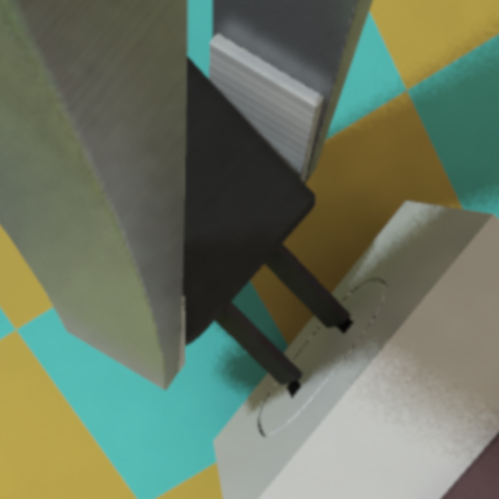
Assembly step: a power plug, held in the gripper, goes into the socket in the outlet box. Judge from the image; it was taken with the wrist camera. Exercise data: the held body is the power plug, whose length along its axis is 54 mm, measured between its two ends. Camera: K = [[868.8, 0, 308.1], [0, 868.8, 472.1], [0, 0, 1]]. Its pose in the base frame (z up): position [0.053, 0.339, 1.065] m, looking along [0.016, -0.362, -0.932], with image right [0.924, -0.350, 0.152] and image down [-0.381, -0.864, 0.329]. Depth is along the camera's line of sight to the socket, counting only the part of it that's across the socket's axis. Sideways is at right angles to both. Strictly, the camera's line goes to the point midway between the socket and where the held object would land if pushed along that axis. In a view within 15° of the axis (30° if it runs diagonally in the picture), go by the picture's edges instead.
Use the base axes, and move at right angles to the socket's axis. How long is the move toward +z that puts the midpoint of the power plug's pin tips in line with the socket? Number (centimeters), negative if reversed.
-0.10
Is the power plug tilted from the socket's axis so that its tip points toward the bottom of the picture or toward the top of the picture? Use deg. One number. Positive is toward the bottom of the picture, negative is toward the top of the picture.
6
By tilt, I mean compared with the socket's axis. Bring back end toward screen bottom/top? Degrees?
Toward screen bottom, 6°
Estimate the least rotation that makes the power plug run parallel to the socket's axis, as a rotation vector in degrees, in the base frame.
[2, 1, 6]
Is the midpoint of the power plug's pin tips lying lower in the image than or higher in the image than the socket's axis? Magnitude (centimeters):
0.04 cm higher
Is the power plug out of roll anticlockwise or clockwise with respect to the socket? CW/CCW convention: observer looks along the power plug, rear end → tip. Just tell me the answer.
anticlockwise
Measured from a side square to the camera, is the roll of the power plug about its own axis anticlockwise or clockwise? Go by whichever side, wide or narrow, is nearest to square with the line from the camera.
anticlockwise
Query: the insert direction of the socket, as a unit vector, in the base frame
[0.49, -0.87, 0.00]
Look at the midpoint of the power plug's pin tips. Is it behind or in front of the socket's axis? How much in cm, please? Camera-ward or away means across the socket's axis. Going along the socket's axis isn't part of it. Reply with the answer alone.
0.10 cm in front
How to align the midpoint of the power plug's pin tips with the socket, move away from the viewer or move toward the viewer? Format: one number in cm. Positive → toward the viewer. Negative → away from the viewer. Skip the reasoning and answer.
-0.10
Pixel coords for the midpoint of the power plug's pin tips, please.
[317, 351]
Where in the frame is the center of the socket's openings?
[318, 355]
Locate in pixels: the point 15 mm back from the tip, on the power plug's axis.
[248, 282]
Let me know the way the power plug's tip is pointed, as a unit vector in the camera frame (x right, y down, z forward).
[0.69, 0.66, 0.30]
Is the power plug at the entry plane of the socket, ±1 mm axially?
yes
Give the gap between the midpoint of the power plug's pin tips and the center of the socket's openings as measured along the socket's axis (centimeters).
0.10
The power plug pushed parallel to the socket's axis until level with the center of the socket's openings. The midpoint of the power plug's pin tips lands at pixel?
[321, 355]
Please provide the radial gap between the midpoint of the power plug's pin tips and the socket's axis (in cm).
0.11
